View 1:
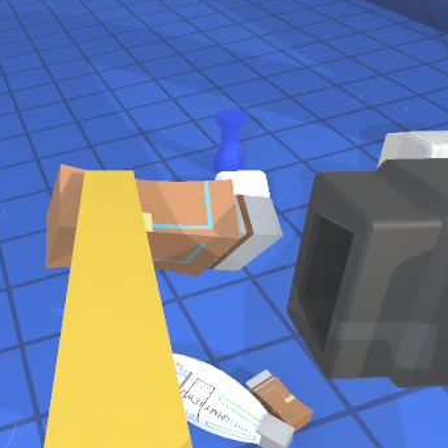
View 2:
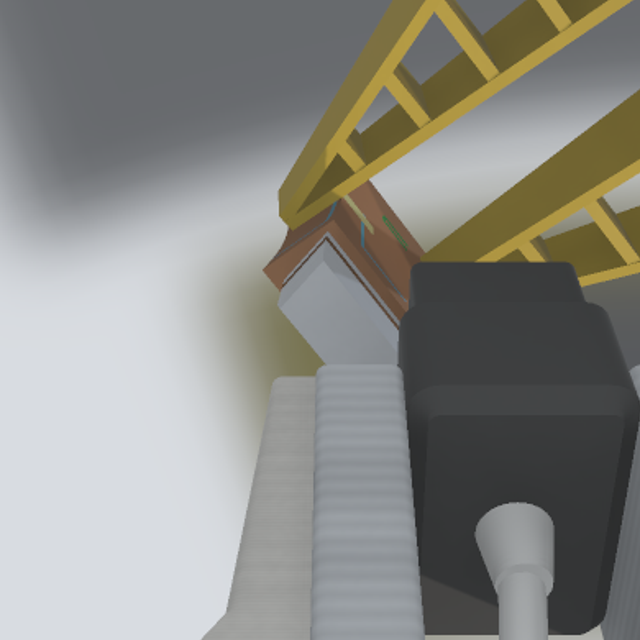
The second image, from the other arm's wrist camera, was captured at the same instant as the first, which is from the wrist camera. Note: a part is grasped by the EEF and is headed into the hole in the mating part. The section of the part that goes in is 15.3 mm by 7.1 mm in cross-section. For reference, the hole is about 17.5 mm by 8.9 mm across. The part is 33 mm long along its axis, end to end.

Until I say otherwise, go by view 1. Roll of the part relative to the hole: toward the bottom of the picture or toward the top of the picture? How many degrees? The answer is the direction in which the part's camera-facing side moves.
37.6° down
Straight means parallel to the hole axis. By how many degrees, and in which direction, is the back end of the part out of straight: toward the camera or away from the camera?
7.6°, toward the camera
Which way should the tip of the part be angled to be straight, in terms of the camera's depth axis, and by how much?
Toward the camera, 7.6°
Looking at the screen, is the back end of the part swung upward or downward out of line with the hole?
upward
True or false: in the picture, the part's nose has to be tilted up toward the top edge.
True
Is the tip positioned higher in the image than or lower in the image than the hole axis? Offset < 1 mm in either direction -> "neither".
Higher
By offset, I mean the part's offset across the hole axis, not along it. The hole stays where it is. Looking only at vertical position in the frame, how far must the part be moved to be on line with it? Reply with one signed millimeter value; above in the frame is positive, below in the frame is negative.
-6 mm
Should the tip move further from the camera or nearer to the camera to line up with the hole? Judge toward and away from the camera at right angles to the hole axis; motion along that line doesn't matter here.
Nearer
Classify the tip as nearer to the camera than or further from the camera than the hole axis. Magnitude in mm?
13 mm further
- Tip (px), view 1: (257, 234)
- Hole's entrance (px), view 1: (320, 274)
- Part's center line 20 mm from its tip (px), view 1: (136, 225)
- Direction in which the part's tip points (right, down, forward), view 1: [0.98, 0.07, 0.17]
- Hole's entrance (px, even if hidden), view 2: (484, 367)
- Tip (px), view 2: (340, 333)
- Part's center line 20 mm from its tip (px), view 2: (351, 261)
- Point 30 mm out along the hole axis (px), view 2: (457, 225)
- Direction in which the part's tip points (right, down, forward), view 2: [-0.07, 0.42, -0.90]
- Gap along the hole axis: 4 mm
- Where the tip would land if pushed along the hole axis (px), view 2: (341, 354)
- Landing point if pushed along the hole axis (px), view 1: (281, 233)
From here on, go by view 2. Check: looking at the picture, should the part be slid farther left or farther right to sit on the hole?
Farther right
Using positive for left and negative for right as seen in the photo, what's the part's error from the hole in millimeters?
+14 mm
